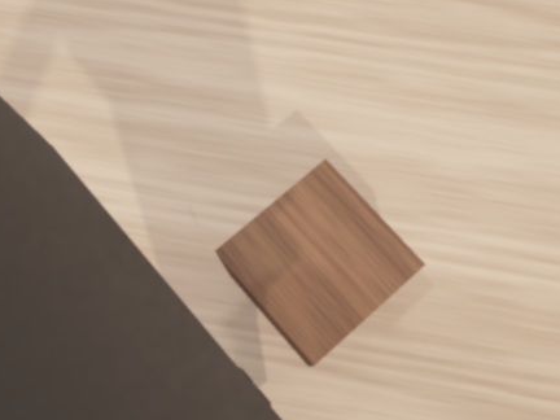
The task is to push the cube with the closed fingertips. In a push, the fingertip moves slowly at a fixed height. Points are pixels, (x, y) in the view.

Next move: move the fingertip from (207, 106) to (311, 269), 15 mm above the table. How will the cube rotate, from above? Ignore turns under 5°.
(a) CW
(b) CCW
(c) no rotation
c
